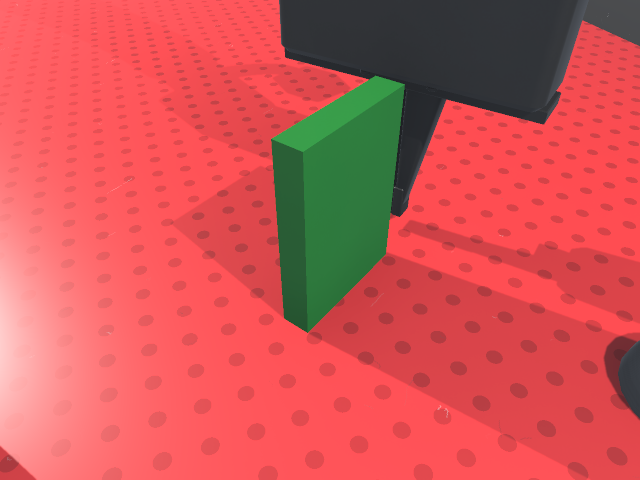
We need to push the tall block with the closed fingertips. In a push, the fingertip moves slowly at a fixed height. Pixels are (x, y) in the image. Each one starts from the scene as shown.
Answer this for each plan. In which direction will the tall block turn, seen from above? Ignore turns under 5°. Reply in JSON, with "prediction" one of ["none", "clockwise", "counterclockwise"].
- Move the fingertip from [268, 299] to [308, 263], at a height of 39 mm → {"prediction": "none"}
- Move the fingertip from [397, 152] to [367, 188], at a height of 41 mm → {"prediction": "none"}
